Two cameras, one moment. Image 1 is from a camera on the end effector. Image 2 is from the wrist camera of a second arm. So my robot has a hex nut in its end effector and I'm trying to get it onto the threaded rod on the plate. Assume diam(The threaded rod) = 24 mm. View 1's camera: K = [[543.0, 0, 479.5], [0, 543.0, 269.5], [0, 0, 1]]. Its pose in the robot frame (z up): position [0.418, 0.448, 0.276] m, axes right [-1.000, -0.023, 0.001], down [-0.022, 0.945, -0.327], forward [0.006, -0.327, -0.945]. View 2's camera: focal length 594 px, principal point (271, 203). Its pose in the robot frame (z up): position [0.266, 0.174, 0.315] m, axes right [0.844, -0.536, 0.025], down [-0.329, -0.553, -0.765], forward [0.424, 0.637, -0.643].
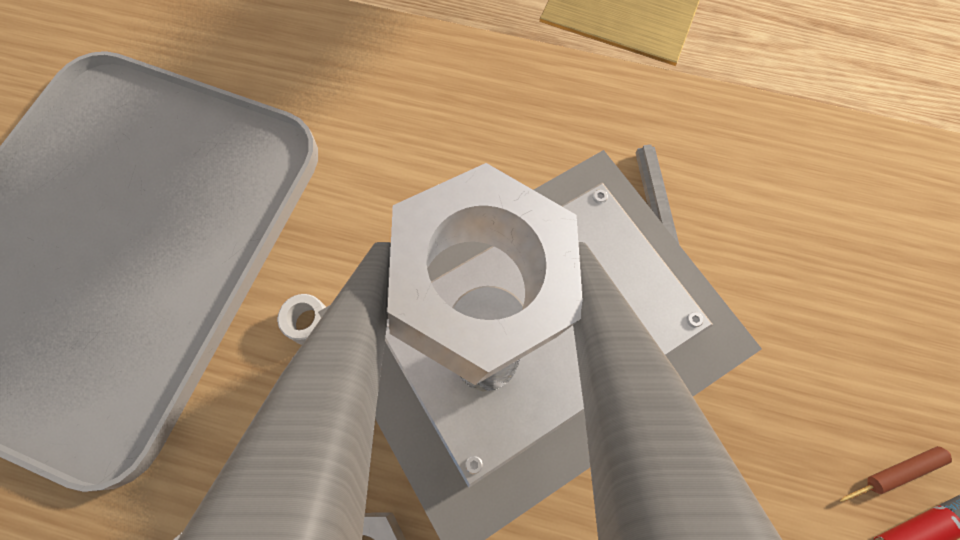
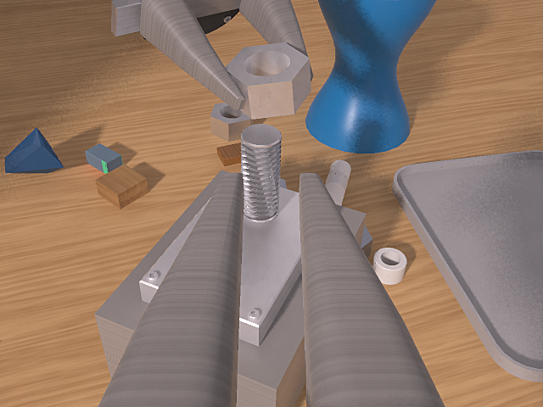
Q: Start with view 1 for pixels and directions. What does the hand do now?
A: Tilt the hex nut's tail end 8° left, pivoting on its leading end. Move the hex nut 3.8 mm right and 2.6 mm down in the image. Then guide it straight on.
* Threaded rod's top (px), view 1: (488, 324)
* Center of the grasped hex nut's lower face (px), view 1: (474, 289)
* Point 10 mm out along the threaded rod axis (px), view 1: (489, 315)
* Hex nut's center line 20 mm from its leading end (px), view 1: (486, 261)
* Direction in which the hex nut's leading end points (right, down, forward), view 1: [-0.14, 0.32, 0.94]
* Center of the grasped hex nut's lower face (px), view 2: (270, 96)
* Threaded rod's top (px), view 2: (261, 134)
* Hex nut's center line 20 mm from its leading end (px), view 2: (266, 63)
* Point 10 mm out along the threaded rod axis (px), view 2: (261, 119)
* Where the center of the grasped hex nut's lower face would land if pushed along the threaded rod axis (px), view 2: (269, 134)
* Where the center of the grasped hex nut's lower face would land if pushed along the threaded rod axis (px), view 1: (475, 315)
